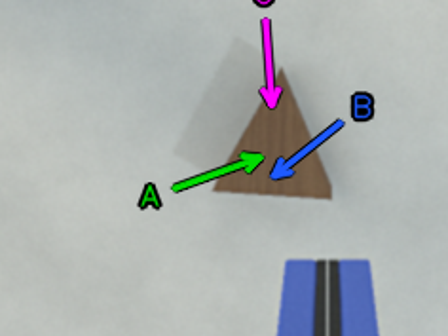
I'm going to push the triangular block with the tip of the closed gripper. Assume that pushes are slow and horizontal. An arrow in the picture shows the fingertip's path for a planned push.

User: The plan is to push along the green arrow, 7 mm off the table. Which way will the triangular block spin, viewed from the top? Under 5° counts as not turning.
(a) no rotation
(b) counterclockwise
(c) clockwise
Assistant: b
